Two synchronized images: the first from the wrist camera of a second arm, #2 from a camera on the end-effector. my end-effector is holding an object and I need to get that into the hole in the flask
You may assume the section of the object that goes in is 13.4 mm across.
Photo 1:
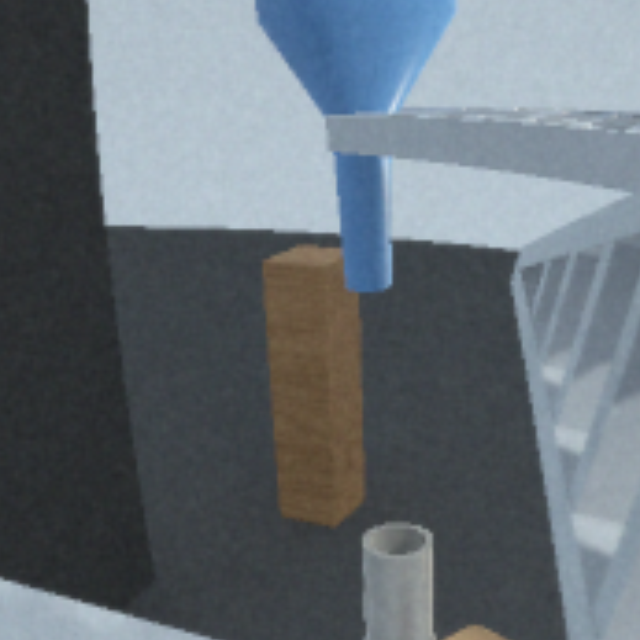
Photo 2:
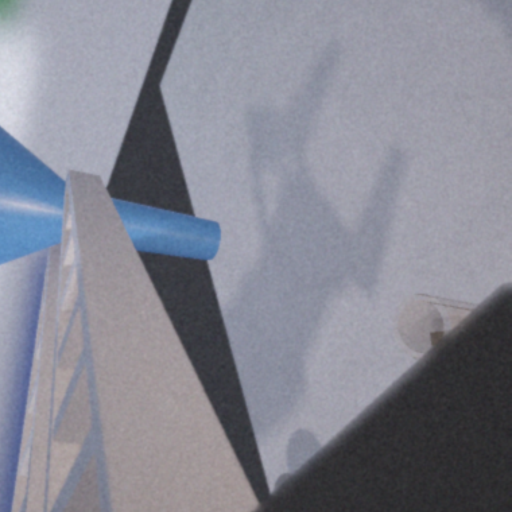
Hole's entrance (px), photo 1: x=397, y=540
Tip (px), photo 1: x=368, y=285
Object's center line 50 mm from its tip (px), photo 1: x=359, y=78
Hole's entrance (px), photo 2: x=419, y=326
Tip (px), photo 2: x=212, y=240
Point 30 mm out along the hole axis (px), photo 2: x=323, y=309
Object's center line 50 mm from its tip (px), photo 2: x=29, y=207
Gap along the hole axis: 63.7 mm
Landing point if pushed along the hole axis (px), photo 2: x=419, y=279
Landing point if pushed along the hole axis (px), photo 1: x=374, y=518
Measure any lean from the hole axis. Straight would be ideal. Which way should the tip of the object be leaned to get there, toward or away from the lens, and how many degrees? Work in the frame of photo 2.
Away from the lens, 1.8°
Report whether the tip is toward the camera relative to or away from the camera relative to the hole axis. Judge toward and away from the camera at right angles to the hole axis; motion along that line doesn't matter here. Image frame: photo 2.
Away
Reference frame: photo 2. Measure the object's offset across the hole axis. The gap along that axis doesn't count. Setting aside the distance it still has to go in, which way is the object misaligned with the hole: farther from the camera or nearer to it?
Farther
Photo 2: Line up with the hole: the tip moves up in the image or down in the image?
Down
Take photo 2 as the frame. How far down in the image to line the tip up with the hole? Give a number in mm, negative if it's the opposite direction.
13.0
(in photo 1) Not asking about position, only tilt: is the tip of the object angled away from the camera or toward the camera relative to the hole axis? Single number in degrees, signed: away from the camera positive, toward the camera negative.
0.8
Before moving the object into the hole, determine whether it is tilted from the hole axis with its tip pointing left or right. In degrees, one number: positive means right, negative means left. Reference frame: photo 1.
1.6
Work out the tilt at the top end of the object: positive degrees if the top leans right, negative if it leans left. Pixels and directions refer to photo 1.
-1.6°
